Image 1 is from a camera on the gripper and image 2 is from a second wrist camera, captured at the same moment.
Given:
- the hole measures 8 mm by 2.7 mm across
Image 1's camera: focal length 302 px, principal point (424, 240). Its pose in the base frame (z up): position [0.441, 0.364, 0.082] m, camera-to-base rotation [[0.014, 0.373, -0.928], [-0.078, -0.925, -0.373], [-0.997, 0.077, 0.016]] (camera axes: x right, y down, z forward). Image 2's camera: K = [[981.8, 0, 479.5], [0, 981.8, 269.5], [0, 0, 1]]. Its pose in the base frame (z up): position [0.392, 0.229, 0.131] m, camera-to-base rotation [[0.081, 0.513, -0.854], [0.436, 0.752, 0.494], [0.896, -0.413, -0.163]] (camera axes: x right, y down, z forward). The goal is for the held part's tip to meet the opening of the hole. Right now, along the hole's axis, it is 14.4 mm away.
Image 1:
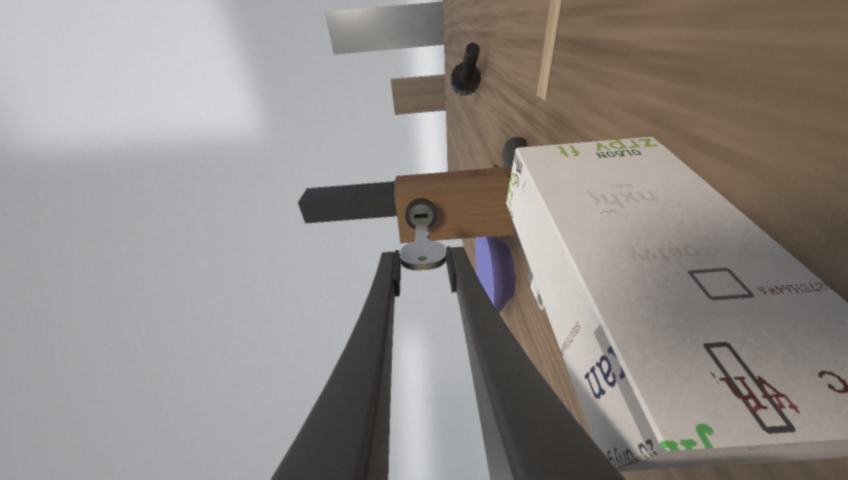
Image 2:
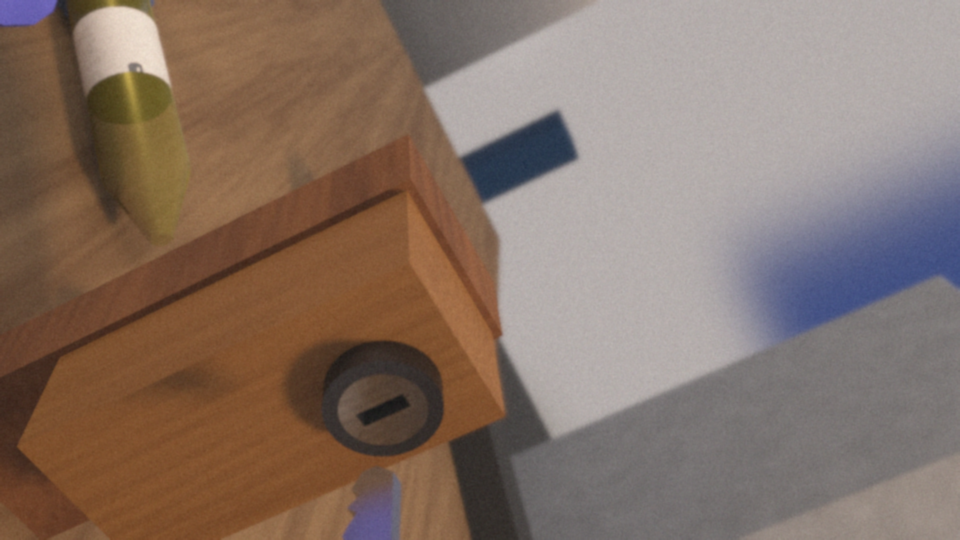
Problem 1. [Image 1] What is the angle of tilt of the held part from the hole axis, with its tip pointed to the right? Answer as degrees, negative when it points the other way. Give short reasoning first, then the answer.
Tip at (423, 225)
30 mm back along its center line: (423, 254)
If it were straight, that would be at (424, 248)
The difference has a component of 1.0 px to the left
At about 2.27 px/mm, that's 1.0 / 2.27 = 0.4 mm
Its back end leans asin(0.4 / 30) = 1° that way, so its tip points to the right
So: 1
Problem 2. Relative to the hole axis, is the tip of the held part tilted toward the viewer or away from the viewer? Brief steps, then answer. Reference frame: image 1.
If it were straight, the held part would be seen about 19° from end-on
It's seen about 25° from end-on
Its back end leans 25 - 19 = 6° away from the viewer, so its tip points toward the viewer
So: toward
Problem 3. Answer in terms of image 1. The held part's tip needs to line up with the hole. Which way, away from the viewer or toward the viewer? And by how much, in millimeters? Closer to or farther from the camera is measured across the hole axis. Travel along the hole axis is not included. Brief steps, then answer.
Image 1: tip at (423, 225), hole at (421, 216)
Image 2: tip at (373, 474), hole at (383, 410)
Let g be the gap along the axis, d the offset away from image 1's camera, and s the offset to the right in image 1
s ≈ 1.1 mm
In image 1 it looks 5.1 mm out along the axis: 0.3 g + 0.95 d - 0.01 s = 5.1
In image 2 it looks 8.8 mm out along the axis: 0.63 g - 0.7 d + 0.34 s = 8.8
Solving: g = 14.3 mm, d = 0.9 mm
So: toward, 0.9 mm
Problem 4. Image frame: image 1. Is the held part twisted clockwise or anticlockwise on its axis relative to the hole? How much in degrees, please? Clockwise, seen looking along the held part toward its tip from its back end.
clockwise, 1°
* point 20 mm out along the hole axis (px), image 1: (421, 227)
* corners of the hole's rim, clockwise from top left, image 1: (413, 214), (427, 213), (428, 217), (414, 218)
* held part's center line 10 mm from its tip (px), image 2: (370, 522)
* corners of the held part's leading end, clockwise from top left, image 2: (361, 471), (376, 465), (384, 477), (369, 483)
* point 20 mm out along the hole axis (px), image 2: (382, 505)
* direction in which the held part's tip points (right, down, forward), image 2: [-0.06, -0.43, 0.90]
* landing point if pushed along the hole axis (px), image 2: (374, 408)
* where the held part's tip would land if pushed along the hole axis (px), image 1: (422, 217)
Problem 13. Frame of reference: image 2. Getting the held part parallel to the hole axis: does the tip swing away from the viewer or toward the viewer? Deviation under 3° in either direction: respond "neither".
toward
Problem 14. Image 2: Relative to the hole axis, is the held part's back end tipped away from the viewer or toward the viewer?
toward
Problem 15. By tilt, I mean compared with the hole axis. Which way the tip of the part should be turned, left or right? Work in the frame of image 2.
It should be turned to the left.
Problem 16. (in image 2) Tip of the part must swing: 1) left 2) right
1
